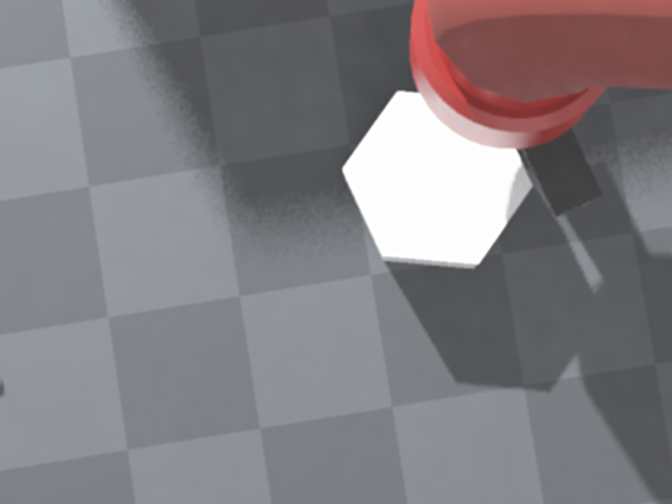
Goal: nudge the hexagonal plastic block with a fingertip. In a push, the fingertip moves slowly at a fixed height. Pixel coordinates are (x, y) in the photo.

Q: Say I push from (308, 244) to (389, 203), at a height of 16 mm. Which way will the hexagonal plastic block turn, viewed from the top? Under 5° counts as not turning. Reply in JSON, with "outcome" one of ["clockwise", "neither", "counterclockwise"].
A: {"outcome": "neither"}
